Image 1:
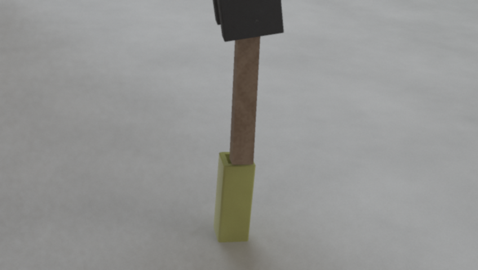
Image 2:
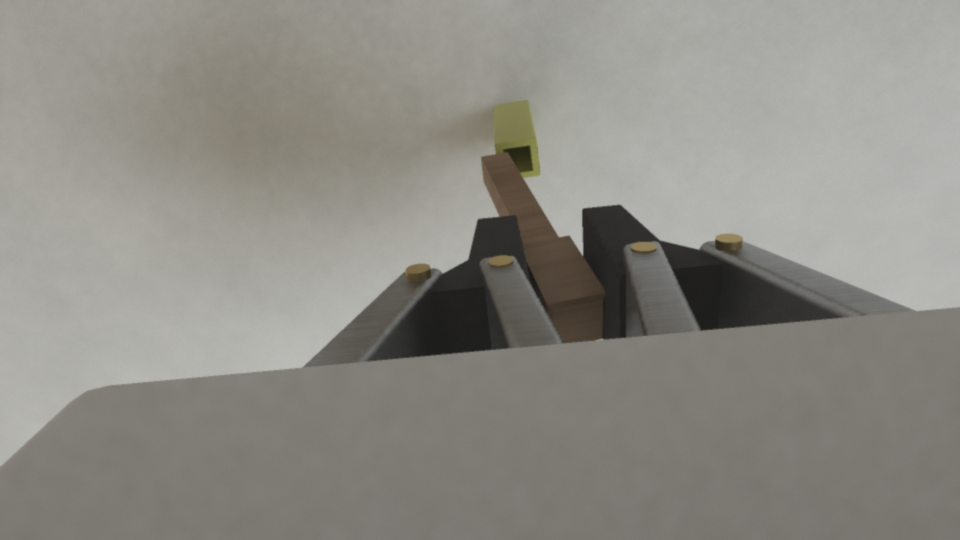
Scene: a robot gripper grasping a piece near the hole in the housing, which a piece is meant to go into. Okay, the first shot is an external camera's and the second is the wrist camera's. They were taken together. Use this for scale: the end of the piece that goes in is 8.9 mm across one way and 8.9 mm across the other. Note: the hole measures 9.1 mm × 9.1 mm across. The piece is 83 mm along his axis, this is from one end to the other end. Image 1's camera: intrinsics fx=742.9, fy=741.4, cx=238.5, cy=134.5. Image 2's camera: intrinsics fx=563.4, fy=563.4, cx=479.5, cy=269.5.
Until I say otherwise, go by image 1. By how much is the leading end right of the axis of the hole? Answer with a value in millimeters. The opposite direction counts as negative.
1.8
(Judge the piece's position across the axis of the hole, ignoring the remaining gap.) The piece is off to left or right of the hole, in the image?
Right
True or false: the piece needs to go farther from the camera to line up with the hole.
True
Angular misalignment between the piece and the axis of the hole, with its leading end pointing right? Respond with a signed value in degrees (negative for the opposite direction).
2
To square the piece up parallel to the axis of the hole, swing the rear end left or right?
Right
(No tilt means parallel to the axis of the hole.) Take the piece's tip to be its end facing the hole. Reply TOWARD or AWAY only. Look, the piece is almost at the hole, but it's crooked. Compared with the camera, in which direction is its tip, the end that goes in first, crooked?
TOWARD
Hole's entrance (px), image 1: (237, 158)
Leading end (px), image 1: (241, 161)
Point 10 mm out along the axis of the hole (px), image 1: (238, 137)
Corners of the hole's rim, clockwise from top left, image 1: (224, 153), (245, 153), (249, 163), (228, 163)
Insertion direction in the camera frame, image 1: [-0.08, 0.91, 0.41]
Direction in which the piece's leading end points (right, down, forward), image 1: [-0.05, 0.97, 0.24]
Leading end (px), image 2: (495, 167)
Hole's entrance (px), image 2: (517, 160)
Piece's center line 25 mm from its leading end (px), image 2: (513, 200)
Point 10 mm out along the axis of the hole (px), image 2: (519, 173)
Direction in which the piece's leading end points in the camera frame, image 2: [-0.18, -0.54, 0.82]
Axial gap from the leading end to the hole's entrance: 2.4 mm
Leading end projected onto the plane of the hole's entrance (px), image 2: (495, 163)
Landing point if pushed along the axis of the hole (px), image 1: (240, 166)
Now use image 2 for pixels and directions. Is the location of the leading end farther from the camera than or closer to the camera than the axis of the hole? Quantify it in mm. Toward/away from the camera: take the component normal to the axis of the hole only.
0.6 mm farther
